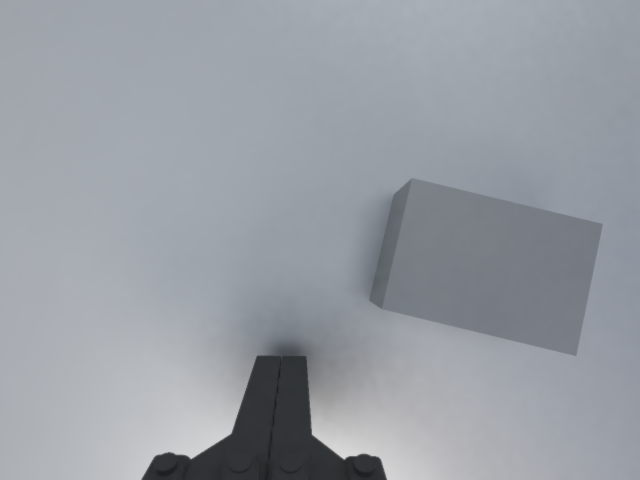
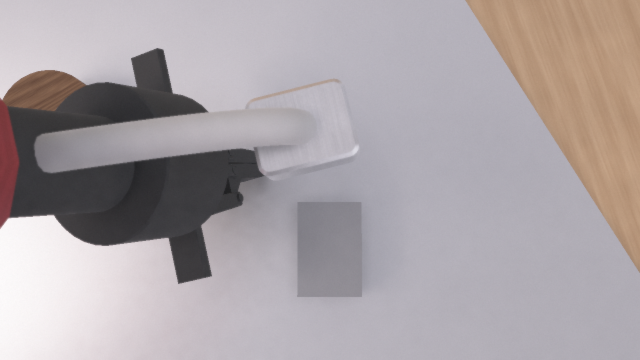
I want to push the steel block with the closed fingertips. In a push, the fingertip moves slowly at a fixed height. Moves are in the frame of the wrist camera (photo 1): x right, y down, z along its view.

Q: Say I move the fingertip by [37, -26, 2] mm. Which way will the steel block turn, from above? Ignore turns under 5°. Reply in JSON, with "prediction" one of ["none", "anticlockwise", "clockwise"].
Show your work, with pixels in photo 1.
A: The push goes from [281, 377] to [403, 290].
In photo 1, it goes mostly right.
The center of mass is at [474, 266].
The push's line passes above the center of mass.
Pushing right, above the center of mass, turns it clockwise.
Answer: {"prediction": "clockwise"}
